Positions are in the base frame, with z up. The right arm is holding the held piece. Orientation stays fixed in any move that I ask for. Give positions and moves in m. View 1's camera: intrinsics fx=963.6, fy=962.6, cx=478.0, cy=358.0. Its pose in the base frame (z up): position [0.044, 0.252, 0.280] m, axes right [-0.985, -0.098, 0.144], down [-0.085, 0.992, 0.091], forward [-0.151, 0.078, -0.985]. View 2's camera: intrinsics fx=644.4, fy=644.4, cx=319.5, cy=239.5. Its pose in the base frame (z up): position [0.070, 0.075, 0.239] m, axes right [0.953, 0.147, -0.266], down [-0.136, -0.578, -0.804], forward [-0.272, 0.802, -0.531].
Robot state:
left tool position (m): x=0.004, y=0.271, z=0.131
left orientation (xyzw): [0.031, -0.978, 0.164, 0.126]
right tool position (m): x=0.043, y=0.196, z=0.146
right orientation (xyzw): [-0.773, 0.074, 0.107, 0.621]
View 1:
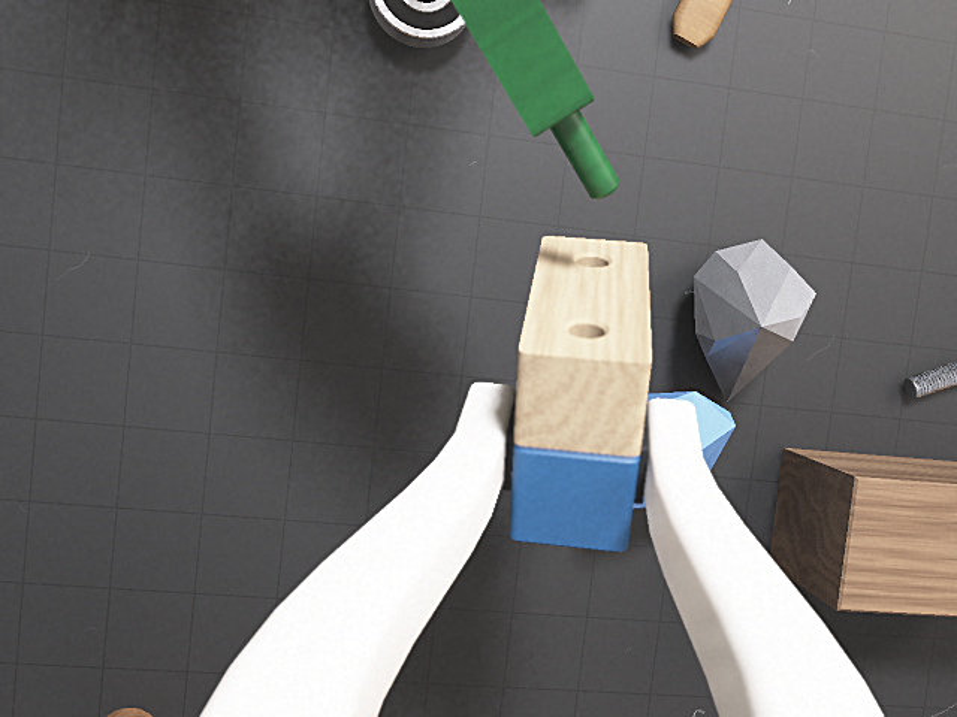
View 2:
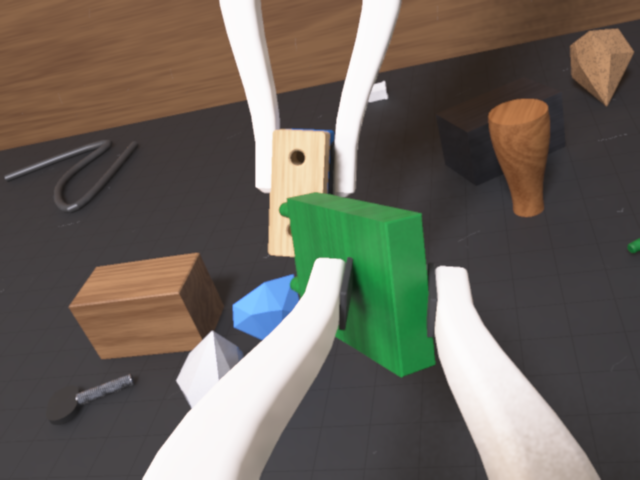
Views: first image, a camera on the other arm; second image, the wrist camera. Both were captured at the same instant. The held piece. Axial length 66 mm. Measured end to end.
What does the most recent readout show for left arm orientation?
[0.031, -0.978, 0.164, 0.126]
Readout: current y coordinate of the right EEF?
0.196 m
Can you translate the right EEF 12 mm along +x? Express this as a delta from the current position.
x=0.012, y=0.000, z=0.000
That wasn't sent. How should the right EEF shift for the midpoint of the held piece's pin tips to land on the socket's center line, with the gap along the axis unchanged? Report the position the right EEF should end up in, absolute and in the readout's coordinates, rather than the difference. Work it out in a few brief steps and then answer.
Now at x=0.043, y=0.196, z=0.146
Move by x=0.002, y=0.006, z=0.013
x: 0.043 + 0.002 = 0.045
y: 0.196 + 0.006 = 0.202
z: 0.146 + 0.013 = 0.159
Answer: x=0.045, y=0.202, z=0.159
